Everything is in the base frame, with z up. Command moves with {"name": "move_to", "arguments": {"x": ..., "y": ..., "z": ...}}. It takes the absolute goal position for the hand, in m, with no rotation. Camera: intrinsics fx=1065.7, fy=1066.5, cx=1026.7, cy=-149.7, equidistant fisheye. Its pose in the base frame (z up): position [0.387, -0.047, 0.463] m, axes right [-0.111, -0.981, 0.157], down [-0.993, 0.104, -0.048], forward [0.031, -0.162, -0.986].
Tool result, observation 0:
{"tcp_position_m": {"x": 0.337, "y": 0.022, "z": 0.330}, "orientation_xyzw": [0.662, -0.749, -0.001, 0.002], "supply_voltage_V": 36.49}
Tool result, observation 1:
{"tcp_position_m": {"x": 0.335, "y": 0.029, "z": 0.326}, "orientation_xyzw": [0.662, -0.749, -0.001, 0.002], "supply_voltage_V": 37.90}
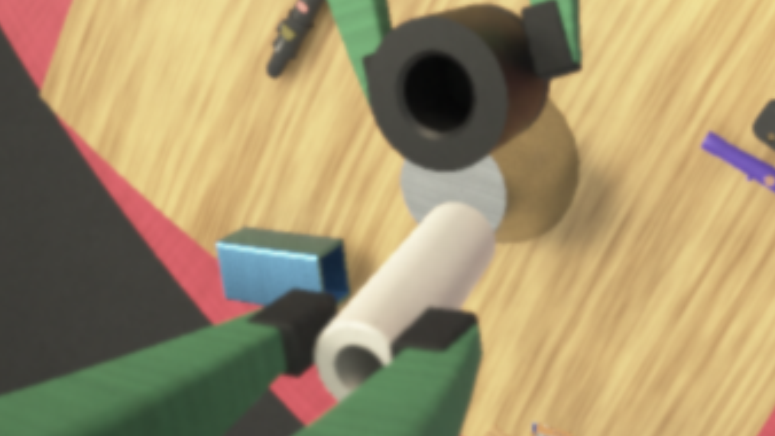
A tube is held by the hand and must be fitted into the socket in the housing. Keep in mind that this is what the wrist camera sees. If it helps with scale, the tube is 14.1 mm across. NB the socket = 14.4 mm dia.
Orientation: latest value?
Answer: [0.662, -0.749, -0.001, 0.002]
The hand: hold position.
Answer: {"name": "move_to", "arguments": {"x": 0.335, "y": 0.029, "z": 0.326}}
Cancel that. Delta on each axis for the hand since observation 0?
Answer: {"x": -0.002, "y": 0.007, "z": -0.004}
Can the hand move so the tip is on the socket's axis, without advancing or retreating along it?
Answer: {"name": "move_to", "arguments": {"x": 0.362, "y": 0.030, "z": 0.326}}
